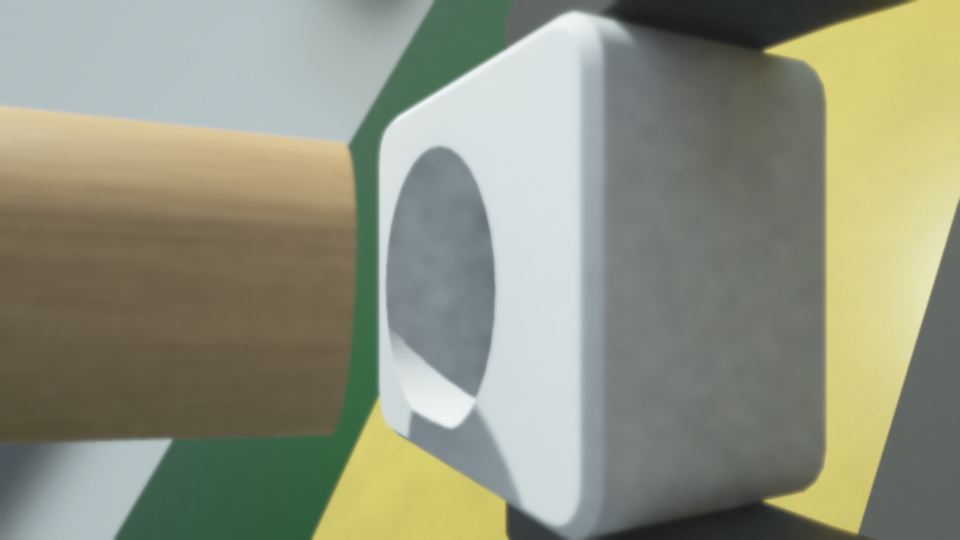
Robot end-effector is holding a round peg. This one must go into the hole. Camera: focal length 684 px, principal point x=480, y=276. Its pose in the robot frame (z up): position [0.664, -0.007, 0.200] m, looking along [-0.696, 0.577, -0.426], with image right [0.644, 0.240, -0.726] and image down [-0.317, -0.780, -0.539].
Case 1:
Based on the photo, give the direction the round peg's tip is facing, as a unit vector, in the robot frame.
[0.37, 0.38, -0.85]
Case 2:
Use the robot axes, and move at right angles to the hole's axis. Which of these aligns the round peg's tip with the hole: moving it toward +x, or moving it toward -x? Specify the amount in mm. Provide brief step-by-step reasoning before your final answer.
Move toward the bottom of the picture ≈ 0.1 mm, along [-0.30, -0.79, -0.54]
Move further from the camera ≈ -0.5 mm, along [-0.92, 0.40, -0.07]
x: 0.1 × -0.3 + -0.5 × -0.92 = 0.4 mm
Answer: 0.4 mm +x
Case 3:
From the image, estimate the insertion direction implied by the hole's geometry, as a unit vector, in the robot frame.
[0.27, 0.47, -0.84]
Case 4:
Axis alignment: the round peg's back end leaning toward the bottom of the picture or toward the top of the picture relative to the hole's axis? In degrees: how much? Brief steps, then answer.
Tip at x=333, y=287
20 mm back along its center line: x=119, y=279
If it were straight, that would be at x=116, y=289
The difference has a component of 10.1 px toward the top of the picture
At about 10.74 px/mm, that's 10.1 / 10.74 = 0.9 mm
Its back end leans asin(0.9 / 20) = 3° that way, so its tip points toward the bottom of the picture
Answer: 3° up
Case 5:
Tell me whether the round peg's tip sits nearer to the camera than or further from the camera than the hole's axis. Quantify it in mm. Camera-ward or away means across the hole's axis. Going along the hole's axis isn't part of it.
0.5 mm further
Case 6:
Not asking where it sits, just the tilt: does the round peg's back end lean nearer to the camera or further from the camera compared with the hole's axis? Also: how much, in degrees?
8° further
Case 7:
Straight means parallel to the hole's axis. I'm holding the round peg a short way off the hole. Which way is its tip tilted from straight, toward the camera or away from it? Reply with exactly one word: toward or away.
toward
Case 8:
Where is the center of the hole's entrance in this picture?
x=430, y=287
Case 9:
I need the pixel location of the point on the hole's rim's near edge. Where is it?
x=495, y=287
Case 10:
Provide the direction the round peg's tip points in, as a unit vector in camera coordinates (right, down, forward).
[0.95, 0.04, 0.32]
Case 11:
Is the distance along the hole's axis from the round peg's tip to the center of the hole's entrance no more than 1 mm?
No
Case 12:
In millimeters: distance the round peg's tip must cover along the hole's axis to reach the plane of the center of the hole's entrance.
10.8 mm
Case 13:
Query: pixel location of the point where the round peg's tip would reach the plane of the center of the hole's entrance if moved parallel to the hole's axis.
x=428, y=287
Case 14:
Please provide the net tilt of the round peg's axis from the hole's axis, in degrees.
8
